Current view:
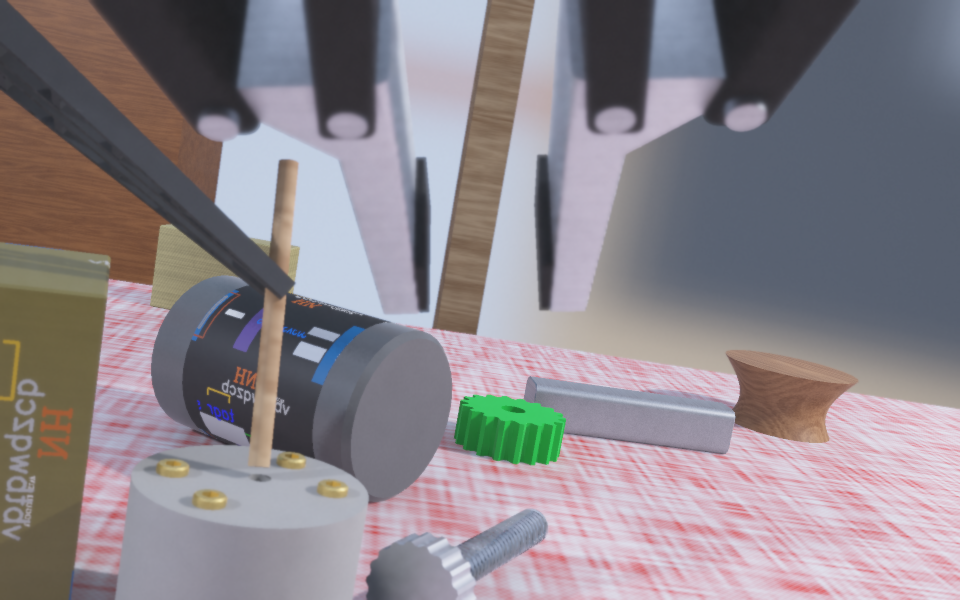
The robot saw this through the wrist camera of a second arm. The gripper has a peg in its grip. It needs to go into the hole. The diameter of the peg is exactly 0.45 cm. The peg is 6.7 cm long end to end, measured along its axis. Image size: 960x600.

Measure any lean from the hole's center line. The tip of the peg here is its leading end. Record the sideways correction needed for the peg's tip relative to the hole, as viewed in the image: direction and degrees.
Left, 3°

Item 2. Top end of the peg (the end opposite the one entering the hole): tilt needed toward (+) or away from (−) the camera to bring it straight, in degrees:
20°

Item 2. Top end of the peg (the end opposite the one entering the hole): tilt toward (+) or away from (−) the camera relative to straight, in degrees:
-20°
